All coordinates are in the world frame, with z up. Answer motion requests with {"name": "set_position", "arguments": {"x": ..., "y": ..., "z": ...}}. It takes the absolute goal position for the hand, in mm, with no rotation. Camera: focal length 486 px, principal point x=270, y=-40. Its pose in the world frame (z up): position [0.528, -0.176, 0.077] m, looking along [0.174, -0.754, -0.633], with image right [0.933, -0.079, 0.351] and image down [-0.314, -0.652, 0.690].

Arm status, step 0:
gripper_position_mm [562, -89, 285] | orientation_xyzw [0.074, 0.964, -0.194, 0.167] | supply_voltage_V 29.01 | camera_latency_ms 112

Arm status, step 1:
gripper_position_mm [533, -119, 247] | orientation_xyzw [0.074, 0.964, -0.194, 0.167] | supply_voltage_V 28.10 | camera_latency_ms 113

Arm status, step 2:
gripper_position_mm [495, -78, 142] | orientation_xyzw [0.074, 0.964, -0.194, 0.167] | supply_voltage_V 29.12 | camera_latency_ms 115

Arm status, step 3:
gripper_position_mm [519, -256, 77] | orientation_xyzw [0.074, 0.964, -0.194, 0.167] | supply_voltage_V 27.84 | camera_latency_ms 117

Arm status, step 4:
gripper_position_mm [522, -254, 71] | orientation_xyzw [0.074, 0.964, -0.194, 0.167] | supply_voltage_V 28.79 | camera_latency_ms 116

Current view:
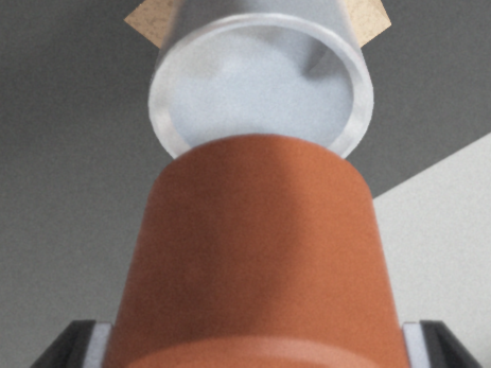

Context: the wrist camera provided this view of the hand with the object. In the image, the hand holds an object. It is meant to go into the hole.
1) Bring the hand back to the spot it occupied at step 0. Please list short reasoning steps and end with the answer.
Now at [522, -254, 71]
Move by [40, 165, 214]
x: 522 + 40 = 562
y: -254 + 165 = -89
z: 71 + 214 = 285
=> {"name": "set_position", "arguments": {"x": 562, "y": -89, "z": 285}}

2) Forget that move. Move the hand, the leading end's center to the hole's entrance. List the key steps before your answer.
Now at [522, -254, 71]
Move by [6, -4, -18]
x: 522 + 6 = 528
y: -254 - 4 = -258
z: 71 - 18 = 53
=> {"name": "set_position", "arguments": {"x": 528, "y": -258, "z": 53}}
